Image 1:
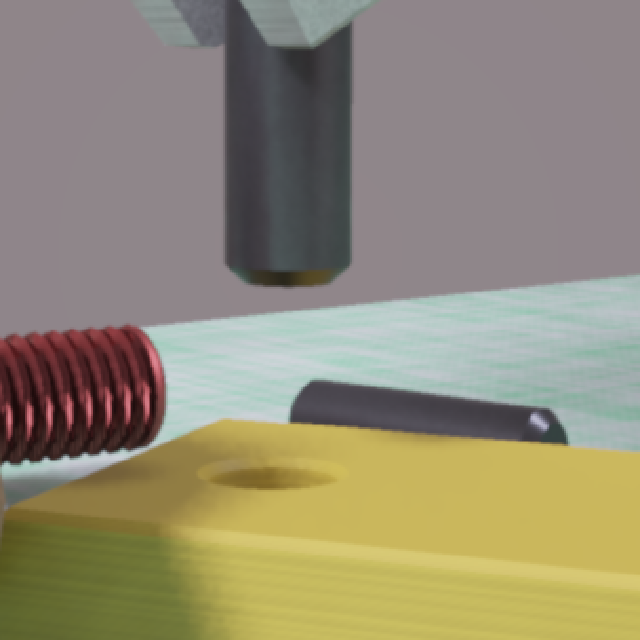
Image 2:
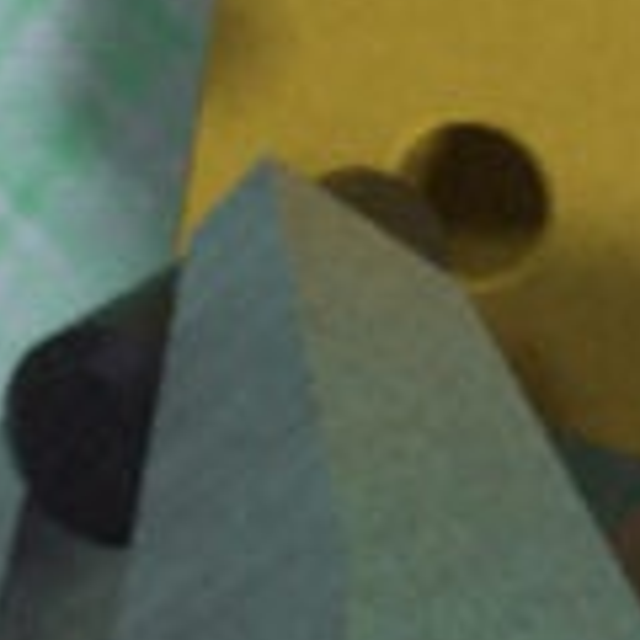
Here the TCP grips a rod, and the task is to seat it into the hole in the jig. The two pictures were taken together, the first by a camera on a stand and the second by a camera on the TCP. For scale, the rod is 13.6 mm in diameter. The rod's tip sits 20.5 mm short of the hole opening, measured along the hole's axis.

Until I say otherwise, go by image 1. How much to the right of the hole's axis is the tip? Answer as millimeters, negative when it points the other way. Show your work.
Tip at [287, 281], hole at [272, 472]
Gap along the axis ≈ 20.5 mm
Pushed straight in, it lands at [287, 470]
Its miss has a component of 14.7 px right
Scale that way ≈ 9.35 px/mm
Offset = 14.7 / 9.35 = 1.6 mm
So: 1.6
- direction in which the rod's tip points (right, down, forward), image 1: [0.00, 0.99, 0.11]
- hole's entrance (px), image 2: [464, 203]
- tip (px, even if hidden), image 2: [371, 246]
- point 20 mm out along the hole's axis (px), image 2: [388, 263]
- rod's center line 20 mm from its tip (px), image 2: [272, 319]
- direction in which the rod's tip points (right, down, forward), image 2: [0.43, -0.14, 0.89]
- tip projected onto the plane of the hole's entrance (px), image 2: [451, 187]
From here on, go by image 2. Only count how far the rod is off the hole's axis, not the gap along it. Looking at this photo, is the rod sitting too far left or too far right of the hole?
It's sitting too far left.
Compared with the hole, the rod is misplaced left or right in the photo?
Left
